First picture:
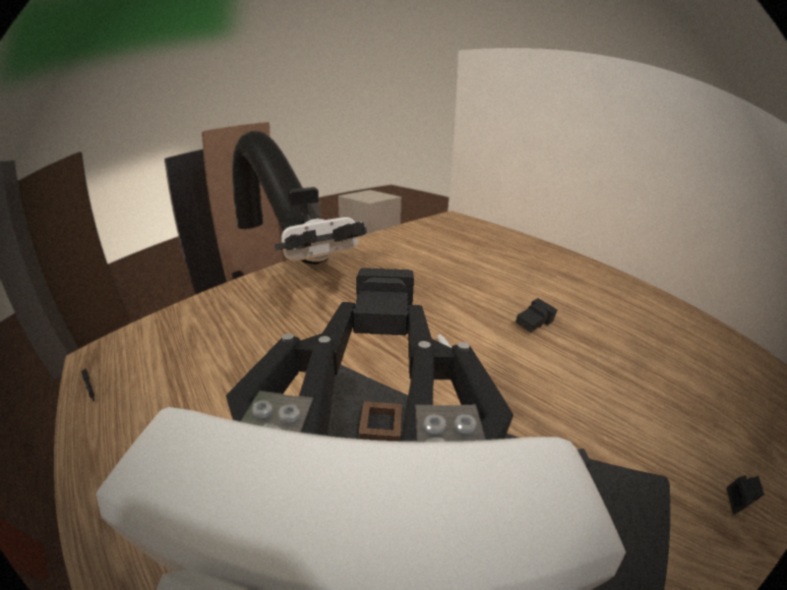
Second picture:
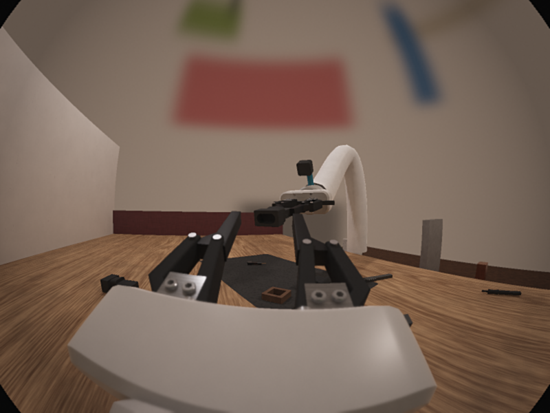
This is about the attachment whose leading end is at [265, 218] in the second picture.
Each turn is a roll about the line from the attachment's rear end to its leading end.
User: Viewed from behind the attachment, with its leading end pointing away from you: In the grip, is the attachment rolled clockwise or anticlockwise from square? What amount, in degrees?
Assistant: 0°
